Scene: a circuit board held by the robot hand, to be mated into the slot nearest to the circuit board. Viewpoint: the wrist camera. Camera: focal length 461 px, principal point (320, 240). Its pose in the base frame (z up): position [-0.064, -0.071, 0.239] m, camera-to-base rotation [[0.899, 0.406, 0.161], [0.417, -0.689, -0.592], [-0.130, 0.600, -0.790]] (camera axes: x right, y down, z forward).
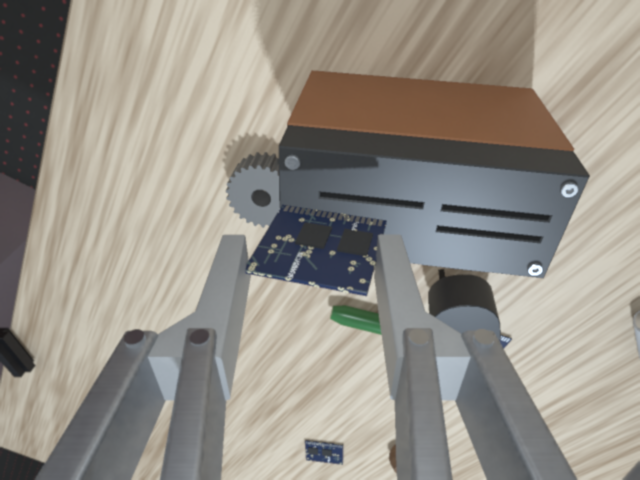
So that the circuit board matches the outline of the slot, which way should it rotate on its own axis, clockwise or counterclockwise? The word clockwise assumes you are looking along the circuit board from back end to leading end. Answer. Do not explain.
clockwise
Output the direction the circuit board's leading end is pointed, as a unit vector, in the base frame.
[0.12, 0.07, -0.99]
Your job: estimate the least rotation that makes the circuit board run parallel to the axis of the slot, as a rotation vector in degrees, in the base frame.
[-4, 7, 0]
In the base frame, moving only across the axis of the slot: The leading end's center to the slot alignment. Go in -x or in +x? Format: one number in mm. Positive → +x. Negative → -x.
12.5
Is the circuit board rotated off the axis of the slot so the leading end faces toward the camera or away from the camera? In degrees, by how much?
toward, 1°
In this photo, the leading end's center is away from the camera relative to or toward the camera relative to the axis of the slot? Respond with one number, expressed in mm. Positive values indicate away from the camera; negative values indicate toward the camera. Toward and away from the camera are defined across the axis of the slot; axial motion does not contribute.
-1.0
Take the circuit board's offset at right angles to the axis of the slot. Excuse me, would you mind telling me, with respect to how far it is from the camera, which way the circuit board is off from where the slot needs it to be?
Too near the camera
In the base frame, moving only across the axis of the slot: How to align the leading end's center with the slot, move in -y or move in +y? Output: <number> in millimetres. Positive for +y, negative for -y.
3.7
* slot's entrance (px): (370, 200)
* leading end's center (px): (333, 213)
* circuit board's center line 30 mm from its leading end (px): (310, 267)
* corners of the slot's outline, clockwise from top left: (320, 192), (423, 203), (422, 208), (319, 197)
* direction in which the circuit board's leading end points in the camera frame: [0.26, -0.59, 0.76]
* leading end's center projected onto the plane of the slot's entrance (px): (337, 193)
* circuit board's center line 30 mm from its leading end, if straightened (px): (322, 268)
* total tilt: 8°
